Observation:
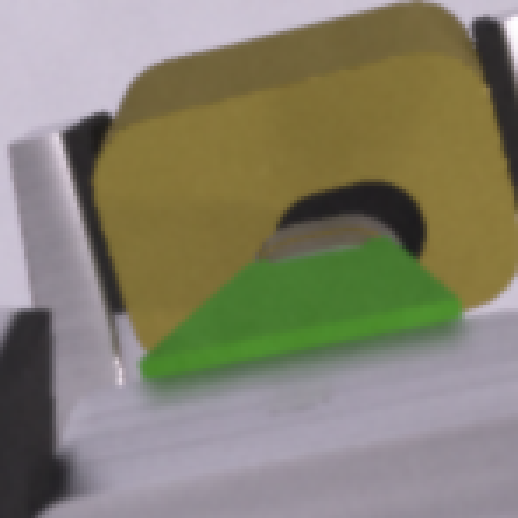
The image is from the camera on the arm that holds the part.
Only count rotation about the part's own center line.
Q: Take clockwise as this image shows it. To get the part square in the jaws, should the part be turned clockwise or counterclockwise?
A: clockwise
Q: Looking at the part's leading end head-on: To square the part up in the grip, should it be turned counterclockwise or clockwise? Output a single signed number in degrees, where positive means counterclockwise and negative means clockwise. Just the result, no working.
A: 12
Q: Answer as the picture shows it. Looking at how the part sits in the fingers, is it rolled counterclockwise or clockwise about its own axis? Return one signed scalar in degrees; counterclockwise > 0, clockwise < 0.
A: 12
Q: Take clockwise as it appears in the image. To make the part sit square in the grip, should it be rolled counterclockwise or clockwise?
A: clockwise
